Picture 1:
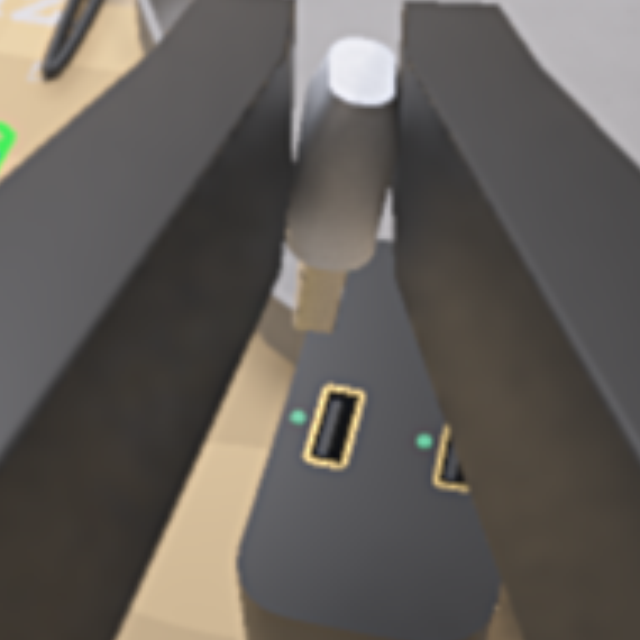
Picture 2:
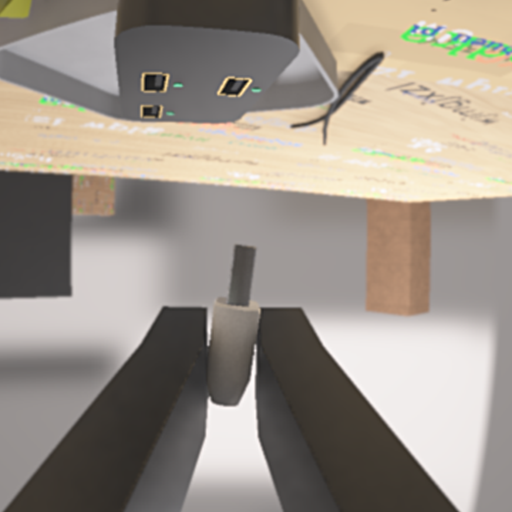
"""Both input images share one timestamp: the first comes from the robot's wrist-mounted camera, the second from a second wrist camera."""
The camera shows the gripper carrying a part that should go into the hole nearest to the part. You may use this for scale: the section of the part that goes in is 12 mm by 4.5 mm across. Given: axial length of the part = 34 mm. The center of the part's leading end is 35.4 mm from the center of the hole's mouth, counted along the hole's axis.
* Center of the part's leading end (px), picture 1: (315, 291)
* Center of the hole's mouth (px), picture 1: (334, 426)
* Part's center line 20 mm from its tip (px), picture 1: (341, 170)
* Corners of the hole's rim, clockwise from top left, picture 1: (327, 388), (361, 394), (342, 465), (307, 458)
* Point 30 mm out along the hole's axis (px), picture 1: (339, 293)
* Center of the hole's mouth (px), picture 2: (233, 87)
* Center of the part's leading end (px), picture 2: (244, 245)
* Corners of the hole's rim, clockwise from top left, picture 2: (228, 77), (250, 79), (238, 95), (218, 94)
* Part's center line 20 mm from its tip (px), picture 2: (232, 339)
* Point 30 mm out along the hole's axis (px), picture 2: (232, 220)
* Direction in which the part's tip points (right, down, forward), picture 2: [0.13, -0.99, 0.03]
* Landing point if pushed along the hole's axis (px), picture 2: (246, 81)
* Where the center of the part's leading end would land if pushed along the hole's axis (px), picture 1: (314, 450)
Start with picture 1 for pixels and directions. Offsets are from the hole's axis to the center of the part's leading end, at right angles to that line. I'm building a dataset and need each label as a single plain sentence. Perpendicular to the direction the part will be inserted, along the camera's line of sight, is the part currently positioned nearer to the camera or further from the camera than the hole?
It is positioned nearer to the camera.
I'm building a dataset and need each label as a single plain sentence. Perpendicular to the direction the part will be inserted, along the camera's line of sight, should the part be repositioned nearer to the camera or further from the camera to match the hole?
It should be repositioned further from the camera.
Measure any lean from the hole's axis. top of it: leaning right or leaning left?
right
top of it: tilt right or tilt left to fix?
left
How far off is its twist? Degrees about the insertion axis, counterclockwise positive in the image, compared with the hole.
+11.0
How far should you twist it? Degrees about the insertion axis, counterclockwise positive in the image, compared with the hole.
-11.0
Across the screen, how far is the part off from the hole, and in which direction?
2.8 mm to the left
